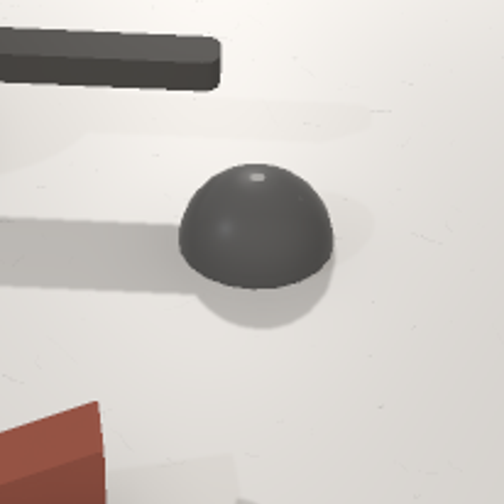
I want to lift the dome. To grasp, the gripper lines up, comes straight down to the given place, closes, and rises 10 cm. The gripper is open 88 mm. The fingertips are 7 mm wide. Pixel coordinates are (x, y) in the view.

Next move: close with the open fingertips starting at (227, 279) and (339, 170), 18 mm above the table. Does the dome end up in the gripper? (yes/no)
no
